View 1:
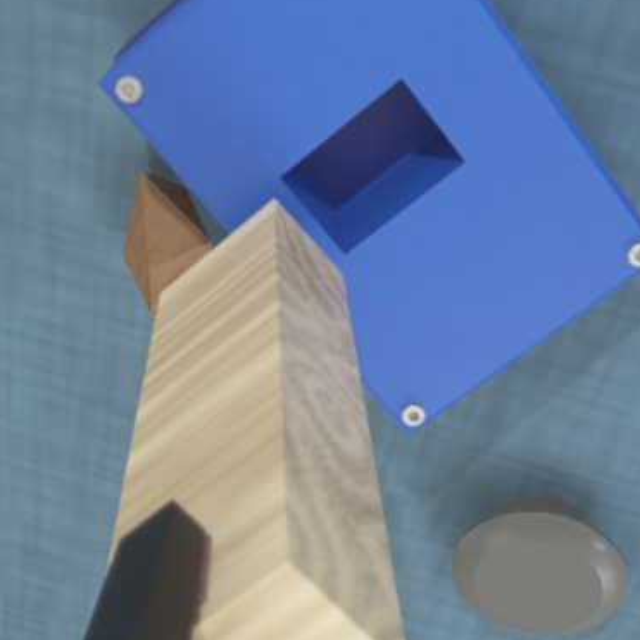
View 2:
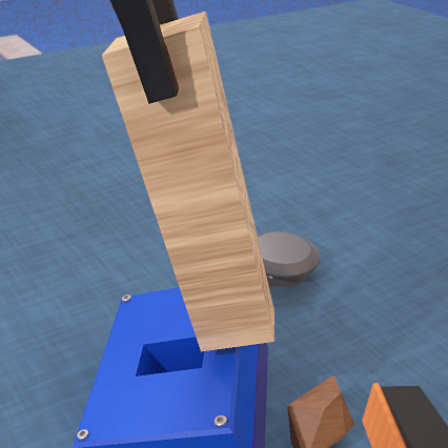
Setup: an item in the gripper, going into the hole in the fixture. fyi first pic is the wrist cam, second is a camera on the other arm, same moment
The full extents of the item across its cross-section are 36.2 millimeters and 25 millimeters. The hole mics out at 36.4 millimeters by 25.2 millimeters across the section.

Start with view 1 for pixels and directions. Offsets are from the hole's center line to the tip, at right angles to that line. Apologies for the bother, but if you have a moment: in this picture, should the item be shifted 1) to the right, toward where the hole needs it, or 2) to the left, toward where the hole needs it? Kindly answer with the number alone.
1
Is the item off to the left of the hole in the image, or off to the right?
It's off to the left.
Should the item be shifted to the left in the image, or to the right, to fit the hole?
It should be shifted to the right.
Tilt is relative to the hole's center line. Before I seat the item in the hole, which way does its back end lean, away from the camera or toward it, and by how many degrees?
Away from the camera, by 3 degrees.
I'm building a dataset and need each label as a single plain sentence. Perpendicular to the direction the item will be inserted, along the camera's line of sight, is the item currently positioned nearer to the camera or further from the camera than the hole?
It is positioned further from the camera.
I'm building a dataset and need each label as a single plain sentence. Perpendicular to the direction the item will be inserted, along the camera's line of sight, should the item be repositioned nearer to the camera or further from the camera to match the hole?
It should be repositioned nearer to the camera.
